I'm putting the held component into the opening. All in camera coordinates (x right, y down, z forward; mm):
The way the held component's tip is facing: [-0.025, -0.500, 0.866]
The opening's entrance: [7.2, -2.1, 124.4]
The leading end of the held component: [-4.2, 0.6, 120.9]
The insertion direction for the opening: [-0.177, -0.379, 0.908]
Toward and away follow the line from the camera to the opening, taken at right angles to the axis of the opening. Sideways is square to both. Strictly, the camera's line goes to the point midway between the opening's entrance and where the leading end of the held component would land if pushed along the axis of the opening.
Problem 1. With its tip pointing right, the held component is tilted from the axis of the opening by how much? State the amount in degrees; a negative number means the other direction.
11

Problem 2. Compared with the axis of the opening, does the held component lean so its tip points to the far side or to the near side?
Near side

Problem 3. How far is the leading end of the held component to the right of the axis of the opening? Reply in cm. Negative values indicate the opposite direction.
-1.14
